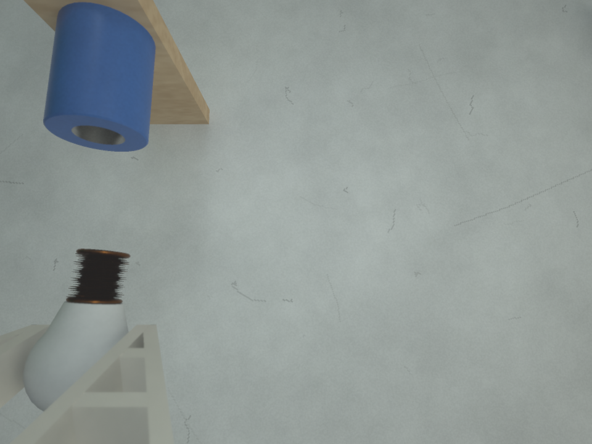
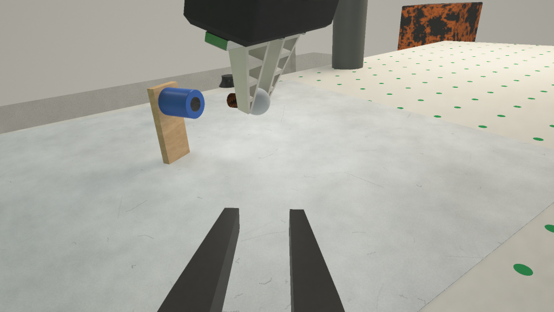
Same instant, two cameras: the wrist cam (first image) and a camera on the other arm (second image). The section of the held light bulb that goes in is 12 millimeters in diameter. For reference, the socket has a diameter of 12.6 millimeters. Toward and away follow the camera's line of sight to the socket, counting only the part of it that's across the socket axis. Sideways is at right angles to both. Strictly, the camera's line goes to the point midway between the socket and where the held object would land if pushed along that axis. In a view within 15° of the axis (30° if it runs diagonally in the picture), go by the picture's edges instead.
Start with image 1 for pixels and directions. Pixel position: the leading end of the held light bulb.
(104, 251)

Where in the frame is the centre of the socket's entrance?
(99, 135)

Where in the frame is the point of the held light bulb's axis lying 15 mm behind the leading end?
(92, 315)

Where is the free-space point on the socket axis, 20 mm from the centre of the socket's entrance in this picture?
(91, 207)

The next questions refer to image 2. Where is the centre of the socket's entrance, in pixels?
(195, 104)

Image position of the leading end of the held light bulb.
(231, 100)

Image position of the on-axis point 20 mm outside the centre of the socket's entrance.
(214, 106)

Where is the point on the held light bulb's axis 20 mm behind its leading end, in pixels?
(251, 101)

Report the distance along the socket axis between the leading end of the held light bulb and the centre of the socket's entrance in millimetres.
31.8 mm

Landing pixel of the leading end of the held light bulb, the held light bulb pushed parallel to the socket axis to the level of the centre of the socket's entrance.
(200, 97)

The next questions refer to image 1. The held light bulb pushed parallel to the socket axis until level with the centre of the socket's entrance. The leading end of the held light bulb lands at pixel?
(116, 129)

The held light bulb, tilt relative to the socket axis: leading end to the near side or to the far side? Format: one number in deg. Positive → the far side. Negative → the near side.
1

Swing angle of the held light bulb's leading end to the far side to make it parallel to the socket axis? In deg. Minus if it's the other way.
-1

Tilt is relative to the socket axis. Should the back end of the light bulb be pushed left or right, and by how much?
Right, 5°

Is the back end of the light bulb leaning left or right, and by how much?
Left, 5°

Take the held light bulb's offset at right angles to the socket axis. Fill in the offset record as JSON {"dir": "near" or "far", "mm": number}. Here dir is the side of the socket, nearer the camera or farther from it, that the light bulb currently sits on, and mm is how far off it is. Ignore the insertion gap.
{"dir": "near", "mm": 7.2}

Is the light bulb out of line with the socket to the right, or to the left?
right

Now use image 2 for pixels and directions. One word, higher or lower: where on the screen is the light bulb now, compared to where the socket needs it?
higher

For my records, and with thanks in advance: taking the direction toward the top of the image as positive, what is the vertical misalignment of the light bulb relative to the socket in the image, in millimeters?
+6.2 mm
